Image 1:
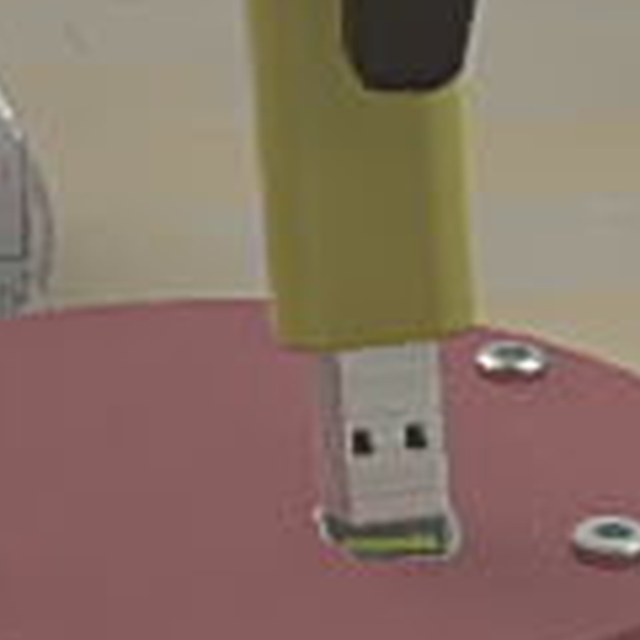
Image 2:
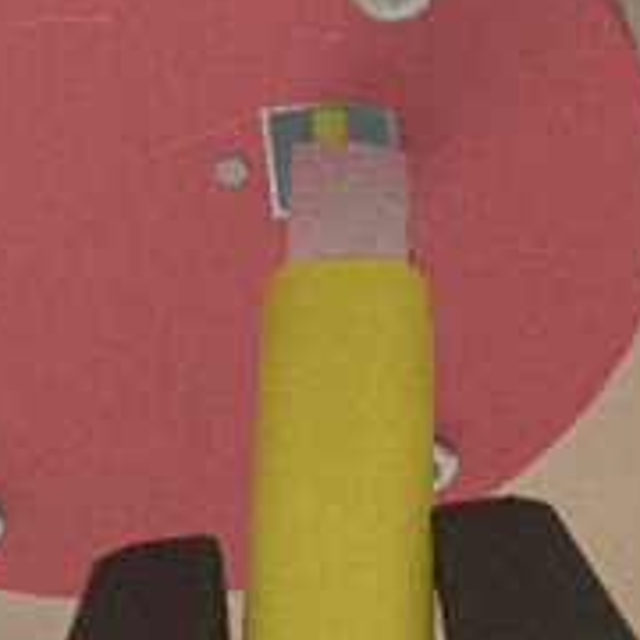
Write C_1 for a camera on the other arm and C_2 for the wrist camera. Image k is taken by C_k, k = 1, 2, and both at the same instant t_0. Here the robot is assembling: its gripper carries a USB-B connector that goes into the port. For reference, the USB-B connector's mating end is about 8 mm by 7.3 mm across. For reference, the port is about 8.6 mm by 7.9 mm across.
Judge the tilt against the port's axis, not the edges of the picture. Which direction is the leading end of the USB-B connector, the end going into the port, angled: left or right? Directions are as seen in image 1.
right

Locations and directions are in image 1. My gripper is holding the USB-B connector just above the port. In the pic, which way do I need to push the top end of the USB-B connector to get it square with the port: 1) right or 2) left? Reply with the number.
1

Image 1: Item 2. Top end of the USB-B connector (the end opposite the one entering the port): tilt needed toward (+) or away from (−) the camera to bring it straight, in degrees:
6°

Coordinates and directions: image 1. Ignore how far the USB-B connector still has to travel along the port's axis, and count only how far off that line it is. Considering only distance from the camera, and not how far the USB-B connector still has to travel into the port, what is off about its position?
It is too close to the camera

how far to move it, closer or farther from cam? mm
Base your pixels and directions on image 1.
farther, 1.2 mm

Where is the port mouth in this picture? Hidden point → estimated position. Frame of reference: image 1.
(391, 533)

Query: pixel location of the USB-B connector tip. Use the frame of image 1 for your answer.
(386, 509)

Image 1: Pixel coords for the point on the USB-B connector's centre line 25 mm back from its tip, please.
(357, 129)

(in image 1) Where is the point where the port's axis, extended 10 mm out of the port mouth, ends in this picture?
(397, 392)

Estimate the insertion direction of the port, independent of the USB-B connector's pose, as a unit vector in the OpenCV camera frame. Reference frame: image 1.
[-0.03, 0.86, 0.51]

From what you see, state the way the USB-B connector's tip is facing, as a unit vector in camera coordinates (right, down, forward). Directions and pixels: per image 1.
[0.08, 0.91, 0.41]

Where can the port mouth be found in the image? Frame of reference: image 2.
(332, 156)

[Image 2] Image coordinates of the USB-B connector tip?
(353, 182)

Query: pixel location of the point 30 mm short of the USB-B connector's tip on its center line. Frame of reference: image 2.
(343, 565)

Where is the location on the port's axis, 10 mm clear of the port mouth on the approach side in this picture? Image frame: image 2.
(347, 256)

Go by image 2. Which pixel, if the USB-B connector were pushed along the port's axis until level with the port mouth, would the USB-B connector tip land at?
(350, 161)

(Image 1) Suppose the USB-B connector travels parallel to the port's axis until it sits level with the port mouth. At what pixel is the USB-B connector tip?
(385, 540)

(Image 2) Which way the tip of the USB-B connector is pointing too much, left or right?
It points too much to the right.

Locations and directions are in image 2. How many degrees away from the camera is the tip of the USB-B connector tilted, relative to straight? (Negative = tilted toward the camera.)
-5°

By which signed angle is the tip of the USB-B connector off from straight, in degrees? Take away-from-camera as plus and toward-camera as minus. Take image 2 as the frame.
-5°
